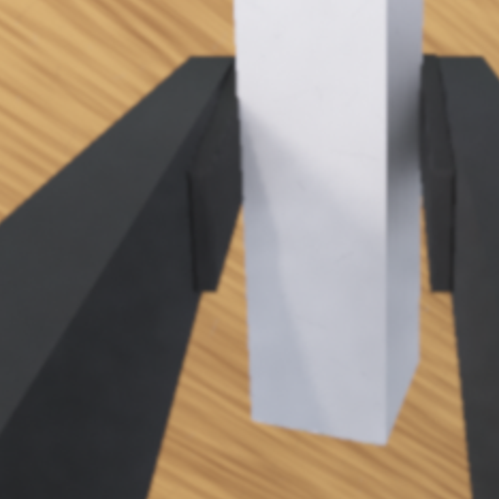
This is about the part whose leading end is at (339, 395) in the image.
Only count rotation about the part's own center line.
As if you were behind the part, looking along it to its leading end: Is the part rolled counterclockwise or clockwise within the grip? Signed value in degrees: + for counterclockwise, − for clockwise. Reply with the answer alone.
-15.4
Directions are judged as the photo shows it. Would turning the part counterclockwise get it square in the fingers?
yes
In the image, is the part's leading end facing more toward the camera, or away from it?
away
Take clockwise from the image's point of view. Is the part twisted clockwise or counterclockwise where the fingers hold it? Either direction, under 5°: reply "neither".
clockwise
